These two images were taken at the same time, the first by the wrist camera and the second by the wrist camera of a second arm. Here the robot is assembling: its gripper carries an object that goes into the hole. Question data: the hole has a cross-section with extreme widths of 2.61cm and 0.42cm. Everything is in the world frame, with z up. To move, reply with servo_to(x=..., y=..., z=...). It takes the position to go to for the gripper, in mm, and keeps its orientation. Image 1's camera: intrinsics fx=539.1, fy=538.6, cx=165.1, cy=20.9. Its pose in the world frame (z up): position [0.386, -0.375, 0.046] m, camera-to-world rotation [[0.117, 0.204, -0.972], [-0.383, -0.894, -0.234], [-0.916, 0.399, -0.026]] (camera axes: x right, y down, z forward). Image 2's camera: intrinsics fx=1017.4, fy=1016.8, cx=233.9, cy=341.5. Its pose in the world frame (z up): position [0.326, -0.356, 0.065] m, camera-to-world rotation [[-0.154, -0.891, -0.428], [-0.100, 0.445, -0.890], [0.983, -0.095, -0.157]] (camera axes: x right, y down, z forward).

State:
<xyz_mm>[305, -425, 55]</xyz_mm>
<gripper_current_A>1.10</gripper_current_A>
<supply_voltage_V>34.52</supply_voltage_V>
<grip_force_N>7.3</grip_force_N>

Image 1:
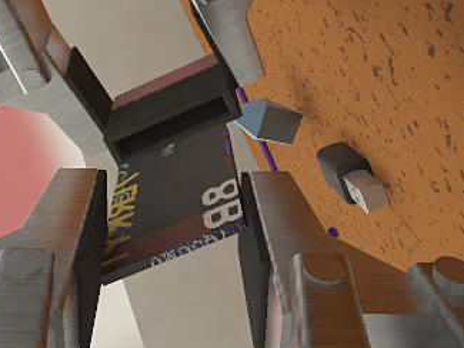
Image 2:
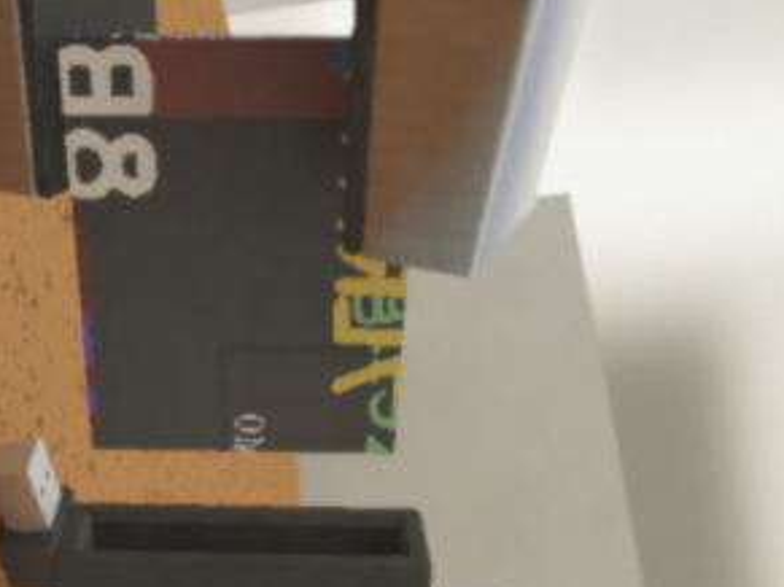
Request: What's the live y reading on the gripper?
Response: -425
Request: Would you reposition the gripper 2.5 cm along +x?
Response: servo_to(x=330, y=-425, z=55)
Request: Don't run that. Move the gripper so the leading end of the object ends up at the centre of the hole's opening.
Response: servo_to(x=297, y=-424, z=54)
